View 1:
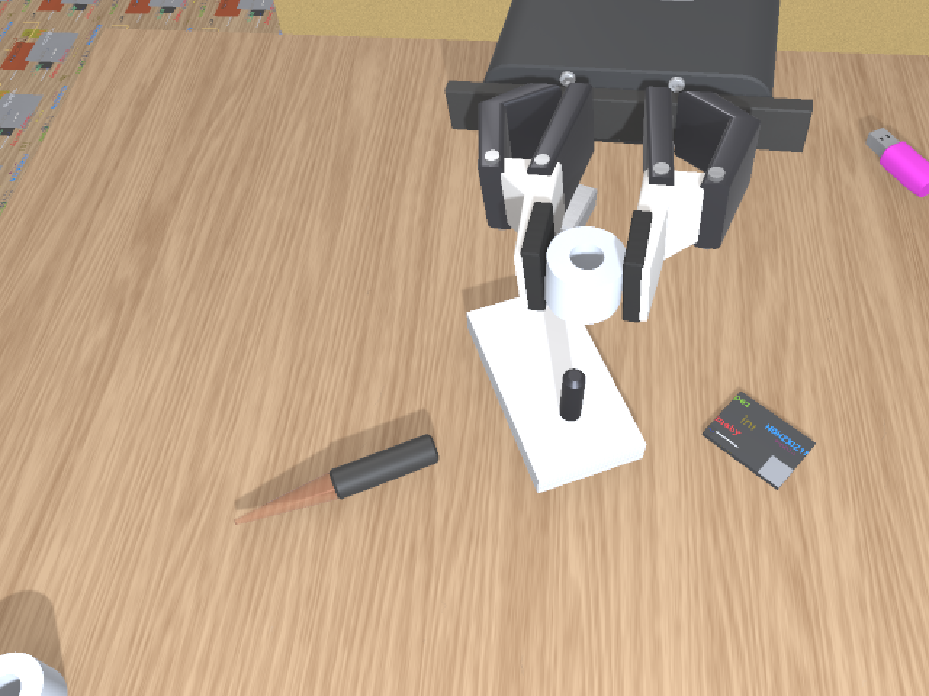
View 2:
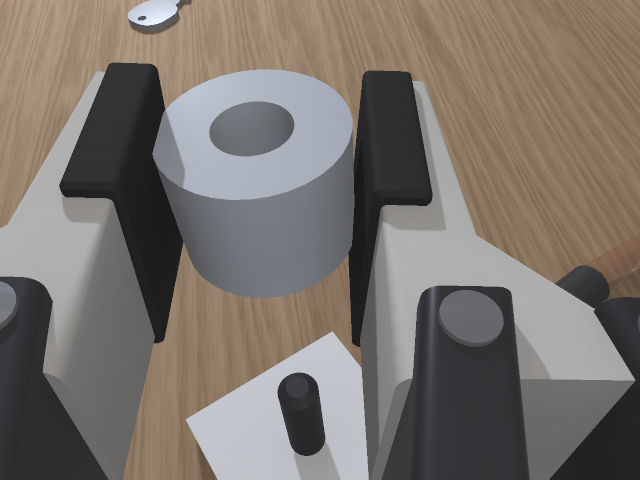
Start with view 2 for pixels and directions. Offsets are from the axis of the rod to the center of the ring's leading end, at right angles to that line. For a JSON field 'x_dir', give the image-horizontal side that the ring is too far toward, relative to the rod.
right
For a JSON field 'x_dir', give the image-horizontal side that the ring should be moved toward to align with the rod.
left
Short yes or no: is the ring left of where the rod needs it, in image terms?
No
